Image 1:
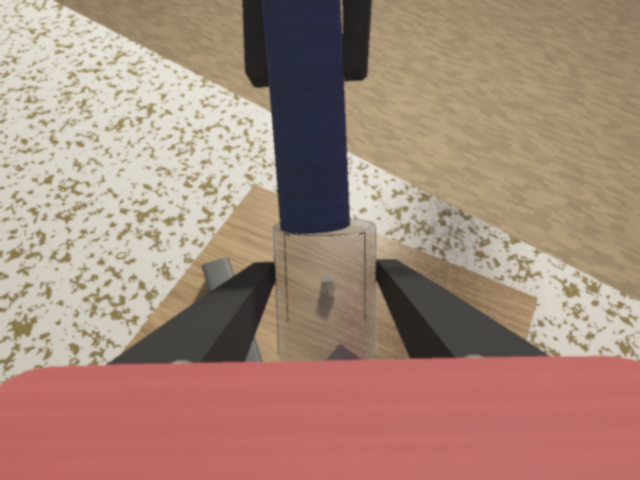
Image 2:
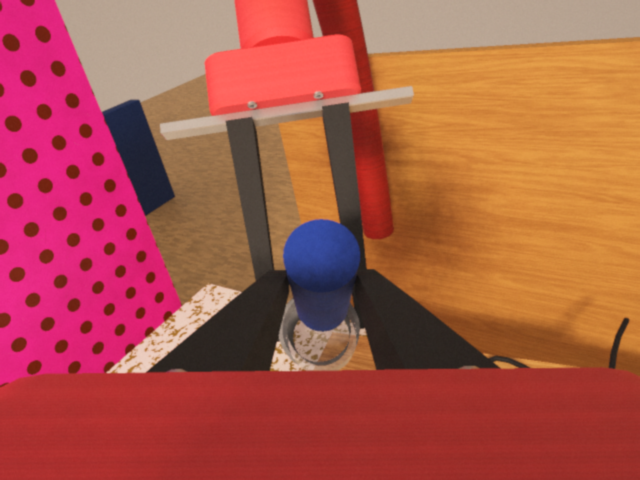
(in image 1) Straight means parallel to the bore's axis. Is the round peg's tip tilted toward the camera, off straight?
No.

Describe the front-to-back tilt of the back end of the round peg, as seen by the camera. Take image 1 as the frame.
Leaning toward the camera

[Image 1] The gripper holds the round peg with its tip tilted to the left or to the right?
The tip is tilted to the right.

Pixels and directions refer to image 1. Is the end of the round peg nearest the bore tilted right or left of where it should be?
right

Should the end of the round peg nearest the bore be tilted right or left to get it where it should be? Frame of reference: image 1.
left

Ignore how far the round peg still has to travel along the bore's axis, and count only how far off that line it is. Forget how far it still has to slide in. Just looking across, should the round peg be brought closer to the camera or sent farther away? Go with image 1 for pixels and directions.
farther away

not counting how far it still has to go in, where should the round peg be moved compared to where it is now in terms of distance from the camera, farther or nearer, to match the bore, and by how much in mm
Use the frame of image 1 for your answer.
farther, 9.5 mm

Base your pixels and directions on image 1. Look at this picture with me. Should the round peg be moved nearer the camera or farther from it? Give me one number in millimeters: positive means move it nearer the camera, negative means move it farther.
-9.5 mm

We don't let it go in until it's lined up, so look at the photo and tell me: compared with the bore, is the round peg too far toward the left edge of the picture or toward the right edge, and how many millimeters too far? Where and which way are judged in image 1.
Toward the left edge, 3.1 mm
